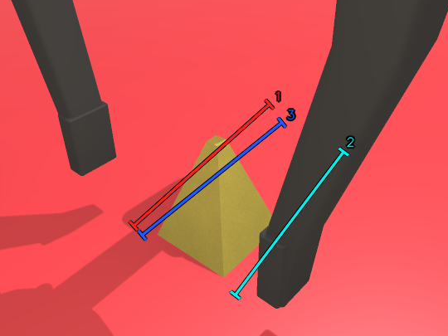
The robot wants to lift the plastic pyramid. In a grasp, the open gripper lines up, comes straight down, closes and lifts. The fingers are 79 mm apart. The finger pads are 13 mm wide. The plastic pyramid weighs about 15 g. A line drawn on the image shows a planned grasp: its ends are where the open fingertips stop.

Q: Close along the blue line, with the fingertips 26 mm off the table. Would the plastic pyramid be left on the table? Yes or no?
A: No
